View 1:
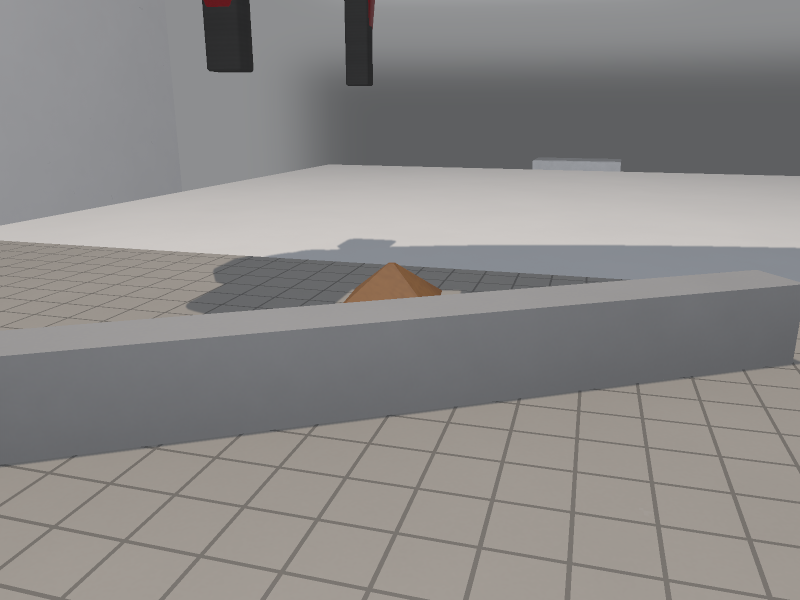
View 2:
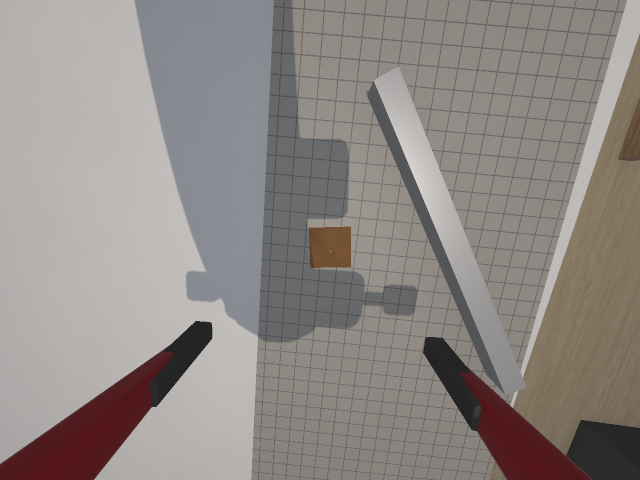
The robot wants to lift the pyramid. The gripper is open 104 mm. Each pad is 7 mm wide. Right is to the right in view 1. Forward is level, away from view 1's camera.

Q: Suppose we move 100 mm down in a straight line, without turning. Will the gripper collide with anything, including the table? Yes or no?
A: Yes
